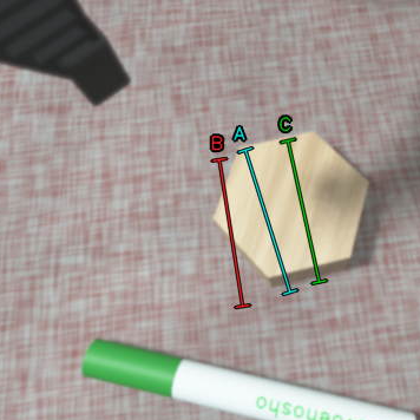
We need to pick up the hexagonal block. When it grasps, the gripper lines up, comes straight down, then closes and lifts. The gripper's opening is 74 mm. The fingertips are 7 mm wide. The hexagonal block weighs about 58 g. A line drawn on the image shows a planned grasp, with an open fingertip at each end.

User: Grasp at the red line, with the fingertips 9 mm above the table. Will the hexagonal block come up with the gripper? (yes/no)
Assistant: no
